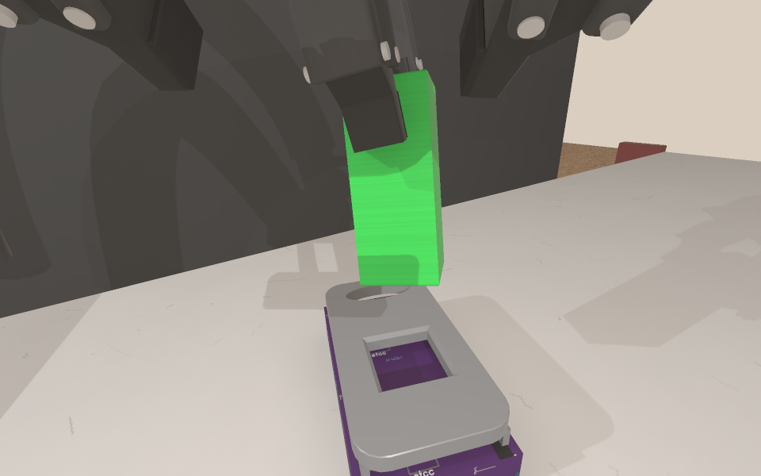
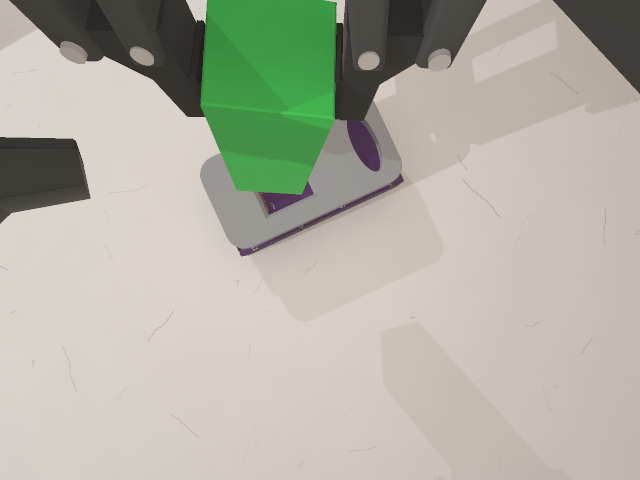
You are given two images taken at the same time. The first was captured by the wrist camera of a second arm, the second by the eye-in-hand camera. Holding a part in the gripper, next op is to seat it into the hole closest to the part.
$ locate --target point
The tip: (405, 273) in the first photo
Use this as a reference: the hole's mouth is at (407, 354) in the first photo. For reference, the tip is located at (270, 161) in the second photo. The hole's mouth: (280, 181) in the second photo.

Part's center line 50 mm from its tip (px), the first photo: (396, 156)
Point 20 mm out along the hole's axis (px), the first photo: (406, 320)
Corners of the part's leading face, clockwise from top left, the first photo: (379, 263), (443, 262), (438, 286), (362, 286)
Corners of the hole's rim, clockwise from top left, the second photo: (246, 168), (292, 147), (314, 193), (267, 214)
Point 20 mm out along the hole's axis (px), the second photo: (275, 173)
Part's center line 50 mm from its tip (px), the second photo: (271, 109)
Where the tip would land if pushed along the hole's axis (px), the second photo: (282, 180)
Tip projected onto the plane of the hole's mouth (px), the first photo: (406, 352)
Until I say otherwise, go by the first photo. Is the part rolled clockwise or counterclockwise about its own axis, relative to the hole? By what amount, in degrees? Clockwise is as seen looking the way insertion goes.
Clockwise, 27°
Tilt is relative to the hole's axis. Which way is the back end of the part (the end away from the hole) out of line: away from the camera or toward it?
Away from the camera
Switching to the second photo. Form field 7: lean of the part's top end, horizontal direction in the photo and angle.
Right, 10°
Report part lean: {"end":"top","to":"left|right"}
{"end":"top","to":"right"}
